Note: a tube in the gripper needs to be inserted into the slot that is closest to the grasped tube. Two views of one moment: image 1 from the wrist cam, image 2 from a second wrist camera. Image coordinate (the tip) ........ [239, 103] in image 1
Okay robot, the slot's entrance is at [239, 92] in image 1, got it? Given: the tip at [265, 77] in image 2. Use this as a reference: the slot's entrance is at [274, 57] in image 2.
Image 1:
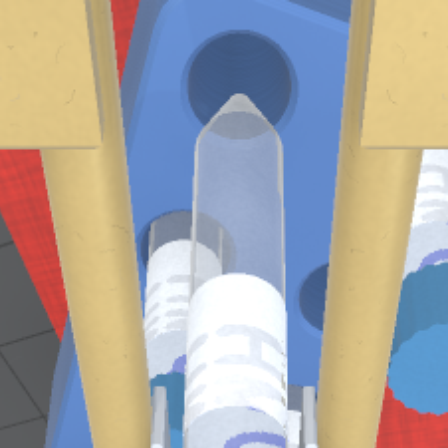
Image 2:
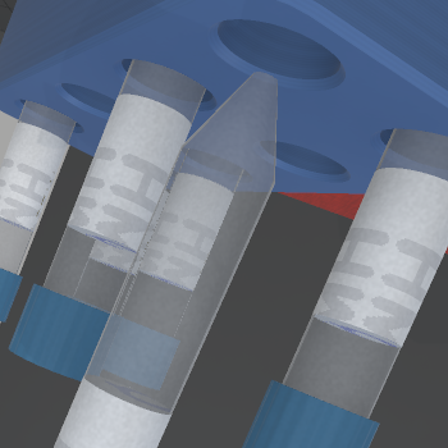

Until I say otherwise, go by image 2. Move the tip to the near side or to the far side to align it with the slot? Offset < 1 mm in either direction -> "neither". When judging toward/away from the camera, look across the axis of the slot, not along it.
neither
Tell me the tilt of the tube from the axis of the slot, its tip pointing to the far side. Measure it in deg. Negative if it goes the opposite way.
-3
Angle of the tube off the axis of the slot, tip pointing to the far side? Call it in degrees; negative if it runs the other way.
-3
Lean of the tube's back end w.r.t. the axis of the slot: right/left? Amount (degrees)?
1° left
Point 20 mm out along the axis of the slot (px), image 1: [239, 161]
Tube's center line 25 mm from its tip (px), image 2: [195, 238]
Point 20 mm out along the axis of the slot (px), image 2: [219, 188]
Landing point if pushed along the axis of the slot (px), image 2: [273, 58]
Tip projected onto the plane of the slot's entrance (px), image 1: [239, 94]
